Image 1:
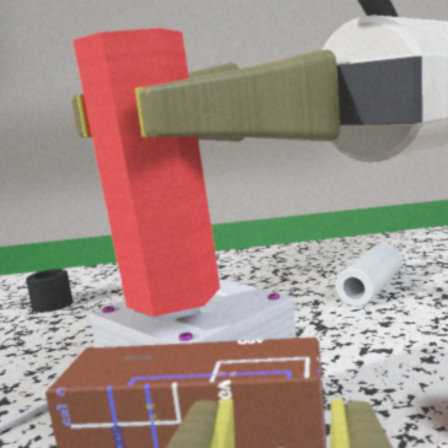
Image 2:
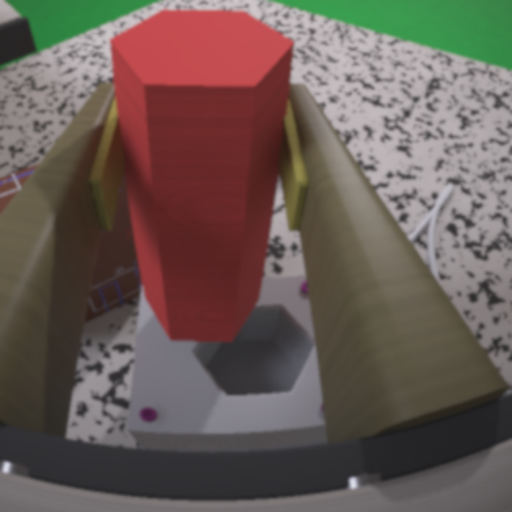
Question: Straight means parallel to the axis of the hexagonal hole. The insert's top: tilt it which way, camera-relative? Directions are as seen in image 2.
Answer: Toward the camera.
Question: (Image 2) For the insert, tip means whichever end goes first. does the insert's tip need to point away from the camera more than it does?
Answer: yes
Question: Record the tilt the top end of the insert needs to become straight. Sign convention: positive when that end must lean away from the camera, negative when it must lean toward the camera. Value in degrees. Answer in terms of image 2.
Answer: -2°
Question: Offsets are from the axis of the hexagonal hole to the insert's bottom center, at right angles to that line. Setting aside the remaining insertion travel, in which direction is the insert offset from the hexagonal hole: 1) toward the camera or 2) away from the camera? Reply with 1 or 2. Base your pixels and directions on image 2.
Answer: 2
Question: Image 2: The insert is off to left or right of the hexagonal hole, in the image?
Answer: Left
